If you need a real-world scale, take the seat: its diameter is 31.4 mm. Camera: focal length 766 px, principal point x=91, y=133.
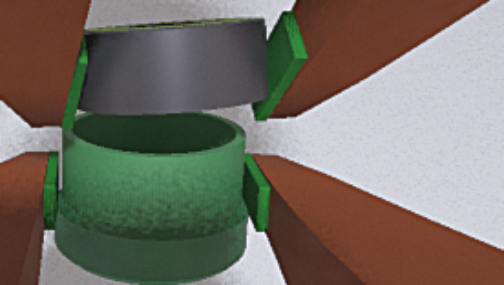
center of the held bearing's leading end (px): x=170, y=99
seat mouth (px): x=153, y=128
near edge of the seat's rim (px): x=151, y=153
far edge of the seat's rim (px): x=154, y=108
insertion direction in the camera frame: [-0.01, 0.96, 0.28]
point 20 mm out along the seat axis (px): x=157, y=23
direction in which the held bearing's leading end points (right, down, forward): [0.07, 0.98, 0.16]
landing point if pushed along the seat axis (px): x=167, y=161
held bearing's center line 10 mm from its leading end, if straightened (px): x=173, y=38

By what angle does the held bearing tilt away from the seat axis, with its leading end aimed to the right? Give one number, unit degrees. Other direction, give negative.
6

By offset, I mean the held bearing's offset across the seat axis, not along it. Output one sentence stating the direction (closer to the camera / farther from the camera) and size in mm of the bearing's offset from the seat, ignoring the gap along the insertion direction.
The bearing is 19 mm closer to the camera.

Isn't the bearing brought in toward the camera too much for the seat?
Yes

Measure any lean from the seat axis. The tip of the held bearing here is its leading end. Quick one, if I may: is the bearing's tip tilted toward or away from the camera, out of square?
Toward

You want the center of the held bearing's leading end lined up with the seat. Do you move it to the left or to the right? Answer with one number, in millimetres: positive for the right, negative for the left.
-3
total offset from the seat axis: 20 mm
